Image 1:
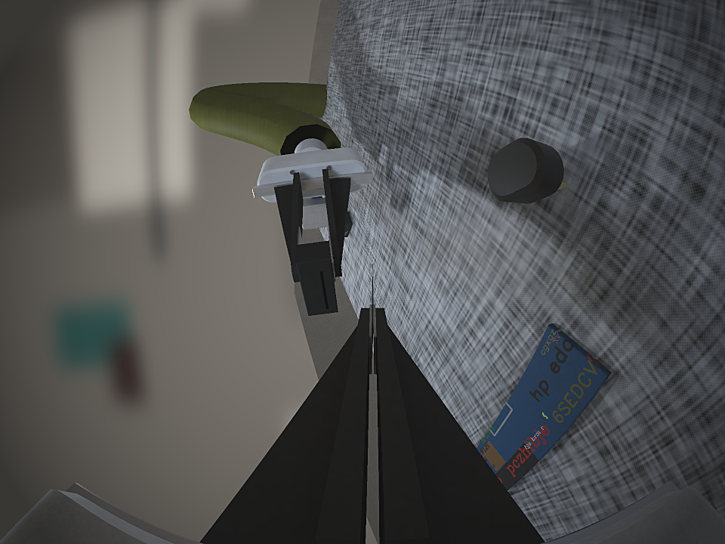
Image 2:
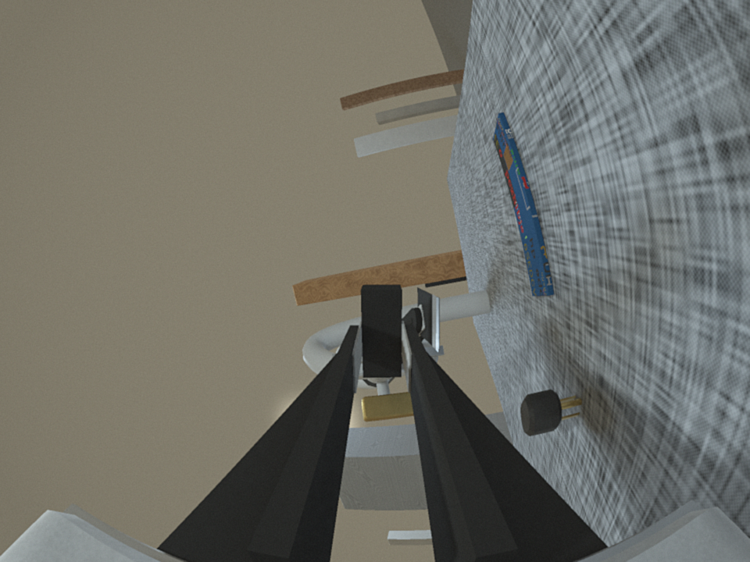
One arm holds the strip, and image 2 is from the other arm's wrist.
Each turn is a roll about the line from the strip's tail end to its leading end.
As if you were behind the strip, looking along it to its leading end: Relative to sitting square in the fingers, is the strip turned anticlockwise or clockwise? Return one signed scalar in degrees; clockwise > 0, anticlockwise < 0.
1
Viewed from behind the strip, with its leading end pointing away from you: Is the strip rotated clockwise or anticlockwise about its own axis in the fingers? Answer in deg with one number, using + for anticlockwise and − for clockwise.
-1
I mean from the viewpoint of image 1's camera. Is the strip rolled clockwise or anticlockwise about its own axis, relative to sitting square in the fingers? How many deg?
clockwise, 1°
